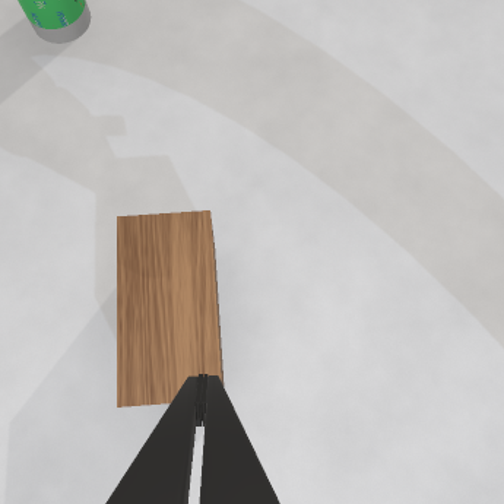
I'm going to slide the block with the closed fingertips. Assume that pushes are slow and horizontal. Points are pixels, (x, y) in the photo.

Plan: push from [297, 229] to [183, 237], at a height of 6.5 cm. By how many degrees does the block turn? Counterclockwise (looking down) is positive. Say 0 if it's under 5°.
19
